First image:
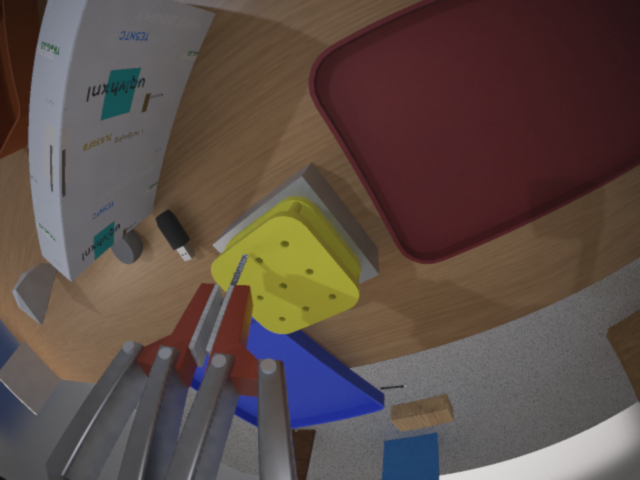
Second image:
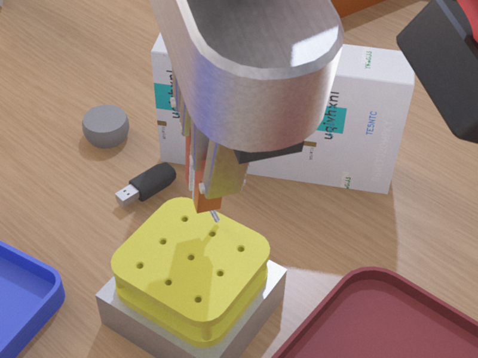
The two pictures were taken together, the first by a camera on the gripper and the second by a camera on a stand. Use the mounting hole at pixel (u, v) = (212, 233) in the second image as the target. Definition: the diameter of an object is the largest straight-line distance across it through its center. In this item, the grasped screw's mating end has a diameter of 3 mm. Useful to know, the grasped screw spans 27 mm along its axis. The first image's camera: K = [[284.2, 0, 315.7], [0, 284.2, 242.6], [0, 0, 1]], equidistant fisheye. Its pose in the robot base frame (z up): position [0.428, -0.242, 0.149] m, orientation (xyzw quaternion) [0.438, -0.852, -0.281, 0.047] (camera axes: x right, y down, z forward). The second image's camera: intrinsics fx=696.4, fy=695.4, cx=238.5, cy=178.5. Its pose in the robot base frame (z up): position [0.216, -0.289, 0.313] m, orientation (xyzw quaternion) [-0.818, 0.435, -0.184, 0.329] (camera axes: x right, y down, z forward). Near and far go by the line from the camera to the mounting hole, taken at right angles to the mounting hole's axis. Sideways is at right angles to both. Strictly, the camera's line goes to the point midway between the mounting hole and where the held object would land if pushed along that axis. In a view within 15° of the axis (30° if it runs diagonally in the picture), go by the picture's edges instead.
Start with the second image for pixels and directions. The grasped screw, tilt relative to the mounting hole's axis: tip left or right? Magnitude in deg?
right, 18 deg
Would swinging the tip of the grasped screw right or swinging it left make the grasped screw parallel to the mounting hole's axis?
left
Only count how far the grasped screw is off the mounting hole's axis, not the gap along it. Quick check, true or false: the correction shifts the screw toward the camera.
True
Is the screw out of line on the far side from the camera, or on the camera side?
On the far side from the camera, 6 mm.
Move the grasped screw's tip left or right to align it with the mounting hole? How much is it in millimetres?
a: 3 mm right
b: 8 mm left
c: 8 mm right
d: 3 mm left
d
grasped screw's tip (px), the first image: [245, 255]
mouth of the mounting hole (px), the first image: [259, 261]
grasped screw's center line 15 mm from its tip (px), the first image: [234, 282]
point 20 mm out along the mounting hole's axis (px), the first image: [243, 288]
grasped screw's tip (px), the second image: [217, 220]
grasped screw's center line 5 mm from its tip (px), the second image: [214, 214]
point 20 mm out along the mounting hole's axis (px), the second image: [211, 206]
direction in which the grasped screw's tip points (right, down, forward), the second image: [0.29, 0.62, 0.72]
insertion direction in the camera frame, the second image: [-0.02, 0.70, 0.72]
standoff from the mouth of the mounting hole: 2 mm
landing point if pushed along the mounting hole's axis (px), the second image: [217, 223]
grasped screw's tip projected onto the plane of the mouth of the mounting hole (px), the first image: [247, 252]
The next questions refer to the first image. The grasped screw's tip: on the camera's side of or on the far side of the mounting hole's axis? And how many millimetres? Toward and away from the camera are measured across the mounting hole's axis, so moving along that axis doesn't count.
camera's side, 1 mm
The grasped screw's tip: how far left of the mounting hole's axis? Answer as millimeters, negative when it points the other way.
7
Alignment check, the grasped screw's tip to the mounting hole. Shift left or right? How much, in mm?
right, 7 mm
